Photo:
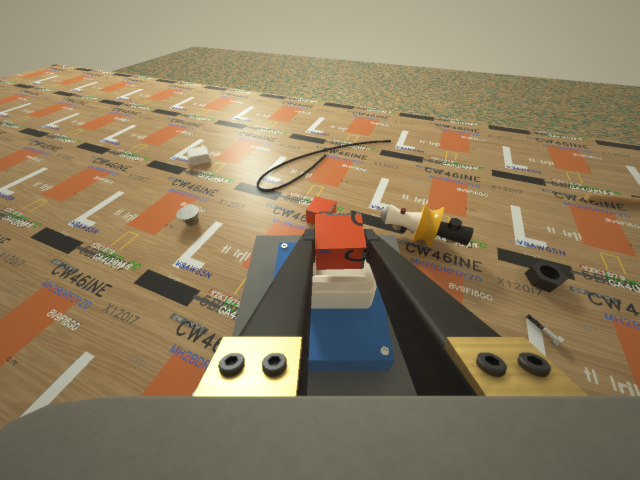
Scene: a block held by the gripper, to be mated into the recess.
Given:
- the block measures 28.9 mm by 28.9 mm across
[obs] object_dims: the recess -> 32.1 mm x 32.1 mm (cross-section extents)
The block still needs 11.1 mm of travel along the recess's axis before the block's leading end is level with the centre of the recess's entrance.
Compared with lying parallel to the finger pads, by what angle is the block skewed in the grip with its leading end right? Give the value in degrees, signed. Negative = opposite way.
2.7

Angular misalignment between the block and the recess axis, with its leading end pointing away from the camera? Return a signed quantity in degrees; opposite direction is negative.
1.5

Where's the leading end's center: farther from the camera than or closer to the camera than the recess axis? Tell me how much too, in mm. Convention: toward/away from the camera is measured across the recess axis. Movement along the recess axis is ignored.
Closer, 5.8 mm

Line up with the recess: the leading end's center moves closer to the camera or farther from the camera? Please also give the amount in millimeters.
Farther, 5.8 mm

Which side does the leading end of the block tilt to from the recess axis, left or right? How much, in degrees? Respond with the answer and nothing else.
Right, 1.9 degrees
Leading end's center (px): [338, 251]
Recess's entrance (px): [338, 254]
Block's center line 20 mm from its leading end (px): [339, 230]
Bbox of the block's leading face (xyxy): [316, 234, 363, 270]
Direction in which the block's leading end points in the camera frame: [0.05, 0.66, 0.75]
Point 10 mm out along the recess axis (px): [339, 245]
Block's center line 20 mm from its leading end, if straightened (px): [340, 229]
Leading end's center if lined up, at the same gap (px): [339, 244]
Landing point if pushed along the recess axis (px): [338, 261]
